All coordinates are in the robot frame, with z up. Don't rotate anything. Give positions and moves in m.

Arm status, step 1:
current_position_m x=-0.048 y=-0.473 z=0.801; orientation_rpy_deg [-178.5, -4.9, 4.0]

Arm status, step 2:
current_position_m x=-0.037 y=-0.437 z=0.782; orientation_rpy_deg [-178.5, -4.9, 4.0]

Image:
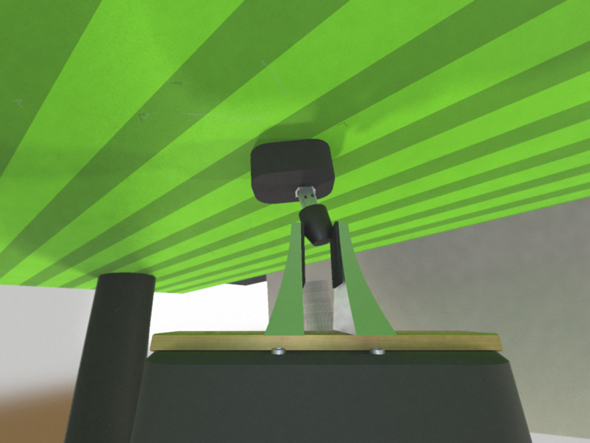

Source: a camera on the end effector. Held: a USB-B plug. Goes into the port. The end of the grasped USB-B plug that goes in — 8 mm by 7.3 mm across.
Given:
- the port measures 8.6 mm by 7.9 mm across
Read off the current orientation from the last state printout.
[-178.5, -4.9, 4.0]
